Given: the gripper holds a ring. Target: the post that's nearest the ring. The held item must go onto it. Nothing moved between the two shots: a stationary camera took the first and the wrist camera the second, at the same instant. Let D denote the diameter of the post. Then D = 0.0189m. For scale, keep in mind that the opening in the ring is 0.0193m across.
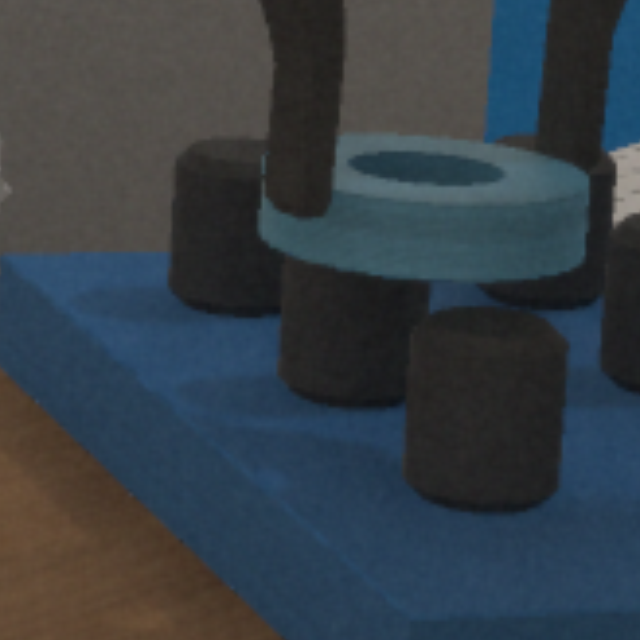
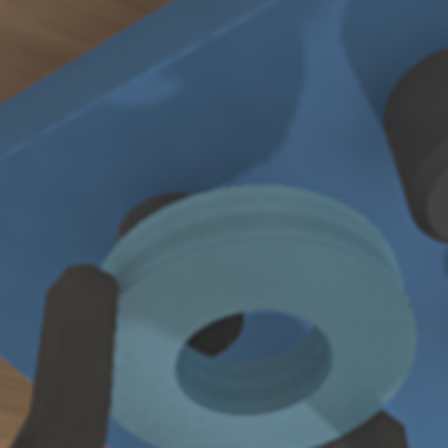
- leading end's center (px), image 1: (421, 244)
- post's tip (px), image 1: (491, 322)
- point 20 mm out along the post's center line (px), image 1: (501, 159)
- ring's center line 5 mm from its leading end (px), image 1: (424, 204)
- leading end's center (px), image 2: (246, 311)
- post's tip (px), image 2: (179, 332)
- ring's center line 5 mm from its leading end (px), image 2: (250, 339)
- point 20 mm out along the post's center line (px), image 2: (183, 445)
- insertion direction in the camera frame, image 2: [-0.06, -0.77, 0.63]
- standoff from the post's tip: 6.4 mm
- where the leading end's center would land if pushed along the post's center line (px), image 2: (242, 277)
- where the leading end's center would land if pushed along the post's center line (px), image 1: (418, 295)
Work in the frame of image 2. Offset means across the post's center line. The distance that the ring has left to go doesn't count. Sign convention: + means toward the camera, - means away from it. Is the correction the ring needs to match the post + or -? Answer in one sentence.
The correction is -.
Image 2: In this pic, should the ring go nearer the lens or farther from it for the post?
Farther
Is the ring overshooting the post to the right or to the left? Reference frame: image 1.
left
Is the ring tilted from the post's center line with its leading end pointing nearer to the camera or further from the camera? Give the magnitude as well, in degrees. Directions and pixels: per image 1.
nearer, 1 degree
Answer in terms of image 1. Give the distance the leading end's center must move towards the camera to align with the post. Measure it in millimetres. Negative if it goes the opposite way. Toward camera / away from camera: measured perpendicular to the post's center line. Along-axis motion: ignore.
10.0
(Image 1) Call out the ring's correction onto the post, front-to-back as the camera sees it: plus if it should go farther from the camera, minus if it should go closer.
-10.0 mm
